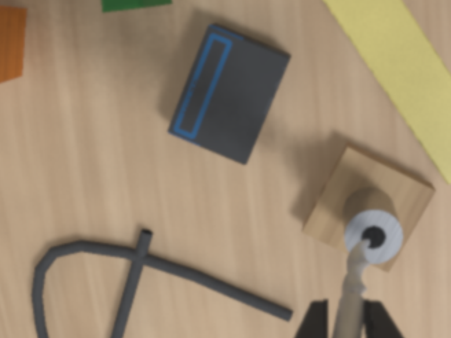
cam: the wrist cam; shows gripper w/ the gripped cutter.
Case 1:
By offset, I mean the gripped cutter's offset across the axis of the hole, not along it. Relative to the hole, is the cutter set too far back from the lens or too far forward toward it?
Too far forward toward the lens, 0.7 mm.
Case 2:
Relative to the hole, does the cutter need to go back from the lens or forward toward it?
Back from the lens, 0.7 mm.
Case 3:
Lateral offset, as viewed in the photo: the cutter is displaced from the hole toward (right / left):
Left
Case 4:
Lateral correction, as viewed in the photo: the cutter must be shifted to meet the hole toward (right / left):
Right
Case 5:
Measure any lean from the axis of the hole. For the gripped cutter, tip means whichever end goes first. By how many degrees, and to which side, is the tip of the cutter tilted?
6° to the right
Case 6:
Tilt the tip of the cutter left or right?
Left
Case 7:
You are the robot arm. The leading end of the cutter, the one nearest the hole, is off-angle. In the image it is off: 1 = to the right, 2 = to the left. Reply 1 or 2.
1
